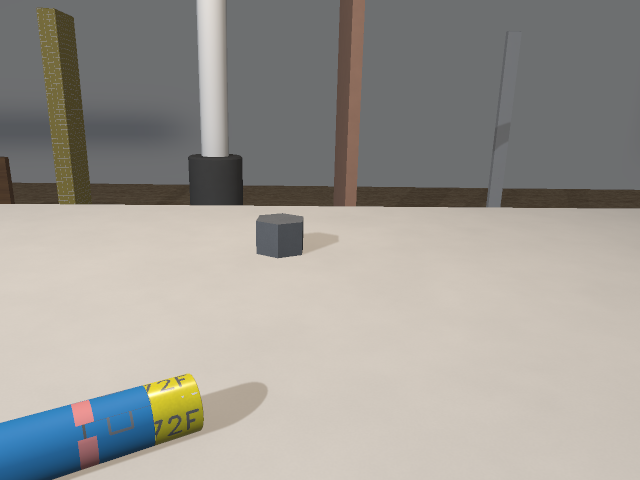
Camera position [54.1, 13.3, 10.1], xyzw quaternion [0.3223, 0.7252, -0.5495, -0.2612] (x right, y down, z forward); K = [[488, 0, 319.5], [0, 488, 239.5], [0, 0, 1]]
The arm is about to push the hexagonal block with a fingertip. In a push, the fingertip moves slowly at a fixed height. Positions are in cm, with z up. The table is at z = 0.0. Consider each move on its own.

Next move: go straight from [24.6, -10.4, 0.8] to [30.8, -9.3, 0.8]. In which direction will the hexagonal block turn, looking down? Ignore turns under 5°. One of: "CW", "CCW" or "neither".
CW

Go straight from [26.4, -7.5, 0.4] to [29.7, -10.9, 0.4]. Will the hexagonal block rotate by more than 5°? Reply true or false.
false

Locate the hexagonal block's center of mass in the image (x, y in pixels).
[280, 234]

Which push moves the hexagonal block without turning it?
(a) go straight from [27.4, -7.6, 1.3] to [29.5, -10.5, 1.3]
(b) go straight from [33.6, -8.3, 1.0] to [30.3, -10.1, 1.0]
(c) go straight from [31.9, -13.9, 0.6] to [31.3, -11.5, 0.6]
(a)
